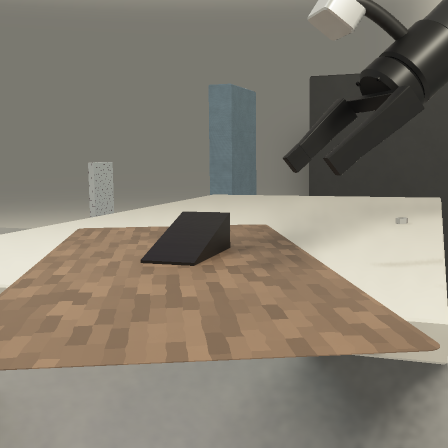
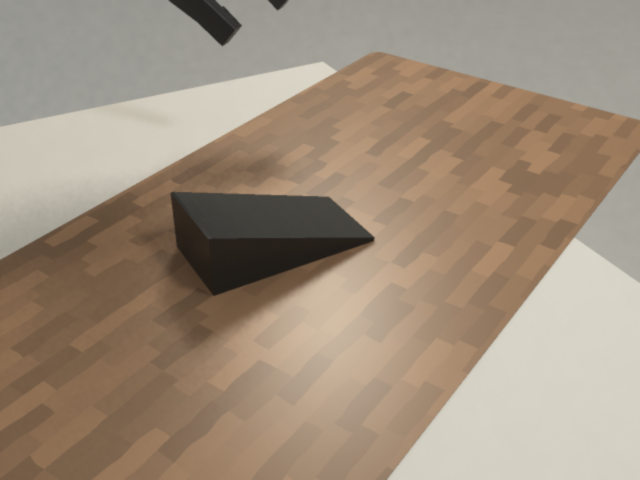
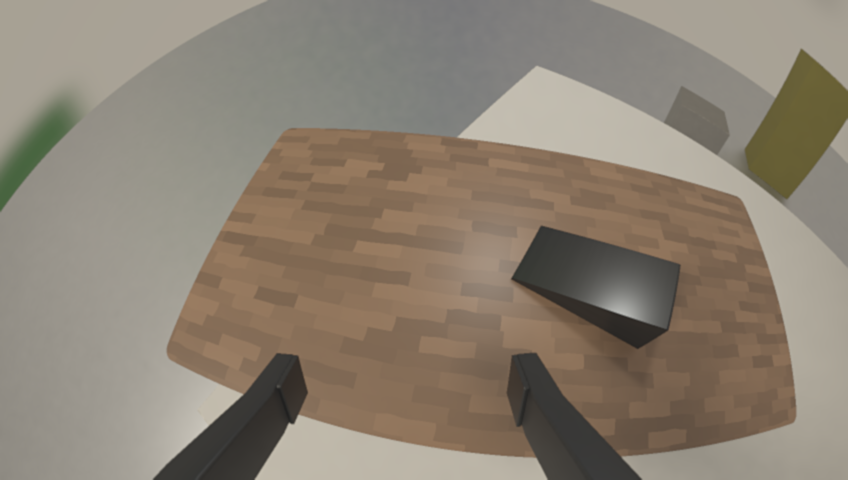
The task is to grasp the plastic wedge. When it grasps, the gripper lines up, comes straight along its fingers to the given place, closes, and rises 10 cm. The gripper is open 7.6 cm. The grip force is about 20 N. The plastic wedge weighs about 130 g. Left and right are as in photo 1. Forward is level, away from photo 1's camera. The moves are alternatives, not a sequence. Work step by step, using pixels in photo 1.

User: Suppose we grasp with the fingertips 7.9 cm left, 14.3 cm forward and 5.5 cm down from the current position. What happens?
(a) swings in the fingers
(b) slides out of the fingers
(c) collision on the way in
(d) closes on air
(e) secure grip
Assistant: Open fingertips: (211, 209) and (230, 216)
Their height above the table: 4.1 cm
Way in: clear.
The fingers overlap it by 0.8 cm from their tips.
They meet a corner or a slope.
That's too steep for friction to hold.
Answer: b

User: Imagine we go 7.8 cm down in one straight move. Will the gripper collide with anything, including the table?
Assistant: Path of the gripper's tip: (309, 166) to (308, 254)
Height above the table: 9.6 cm to 1.7 cm
Nothing is in the way.
Answer: No.

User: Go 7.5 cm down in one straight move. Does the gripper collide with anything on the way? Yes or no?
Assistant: Path of the gripper's tip: (309, 166) to (308, 251)
Height above the table: 9.6 cm to 2.1 cm
Nothing is in the way.
Answer: No
